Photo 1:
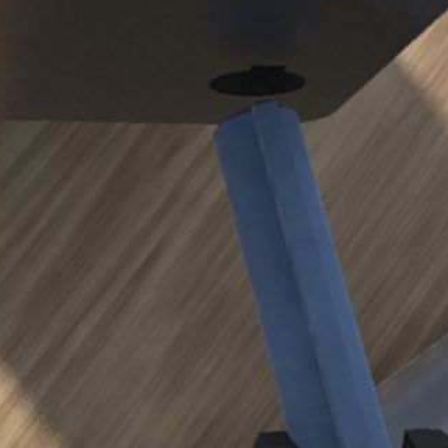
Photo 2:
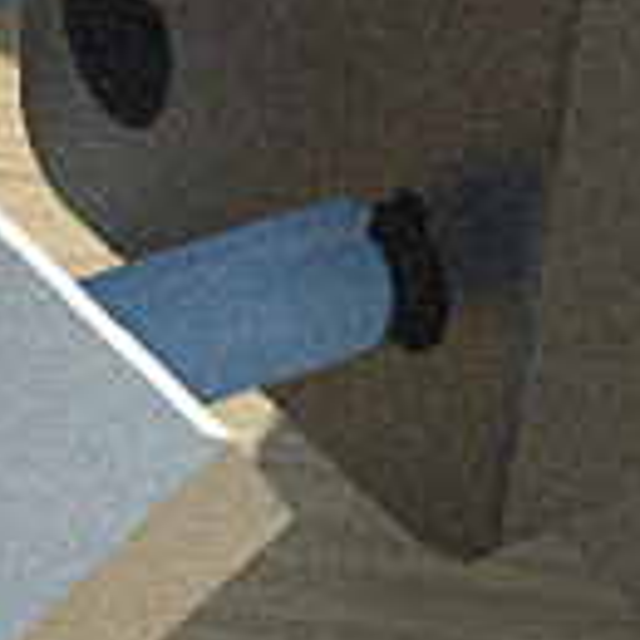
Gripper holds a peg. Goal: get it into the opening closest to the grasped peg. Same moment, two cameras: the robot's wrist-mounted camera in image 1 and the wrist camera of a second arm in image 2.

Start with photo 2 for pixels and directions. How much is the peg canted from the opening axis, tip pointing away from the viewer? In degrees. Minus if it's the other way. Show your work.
Tip at (345, 282)
10 mm back along its center line: (223, 323)
If it were straight, that would be at (197, 329)
The difference has a component of 21.3 px toward the viewer
At about 8.62 px/mm, that's 21.3 / 8.62 = 2.5 mm
Its tail end leans asin(2.5 / 10) = 14° that way, so its tip points away from the viewer
Answer: 14
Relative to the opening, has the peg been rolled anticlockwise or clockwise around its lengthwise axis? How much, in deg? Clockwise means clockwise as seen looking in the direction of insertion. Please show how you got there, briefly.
Across its tip, its midline runs from (330, 344) to (359, 219)
Matched to the opening, that would run from (330, 344) to (359, 219)
So it's rolled about 0°
Answer: 0 degrees
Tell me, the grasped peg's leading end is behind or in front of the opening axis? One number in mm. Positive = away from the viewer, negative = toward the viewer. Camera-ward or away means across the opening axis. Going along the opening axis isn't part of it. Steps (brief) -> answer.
Photo 2: tip at (345, 282), opening at (402, 278)
Photo 1: tip at (253, 120), opening at (257, 83)
Let g be the gap along the axis, d the offset away from photo 2's camera, and s the offset downward in photo 2
s ≈ -0.8 mm
In photo 2 it looks 3.2 mm out along the axis: 0.85 g + 0.53 d = 3.2
In photo 1 it looks -0.4 mm across the axis (right is positive): -0.87 d + 0.49 s = -0.4
Solving: g = 3.8 mm, d = 0.0 mm
Answer: 0.0
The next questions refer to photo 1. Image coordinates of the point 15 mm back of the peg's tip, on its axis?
(295, 276)
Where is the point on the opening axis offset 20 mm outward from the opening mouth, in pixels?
(262, 298)
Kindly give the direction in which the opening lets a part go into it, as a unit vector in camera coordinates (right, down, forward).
[-0.01, -0.98, 0.19]
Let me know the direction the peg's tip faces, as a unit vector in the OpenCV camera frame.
[-0.22, -0.92, 0.31]
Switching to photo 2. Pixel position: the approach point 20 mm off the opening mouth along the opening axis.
(105, 374)
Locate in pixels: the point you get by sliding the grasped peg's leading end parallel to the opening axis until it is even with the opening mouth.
(398, 265)
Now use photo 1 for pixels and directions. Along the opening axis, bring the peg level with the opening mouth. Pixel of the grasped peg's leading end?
(252, 81)
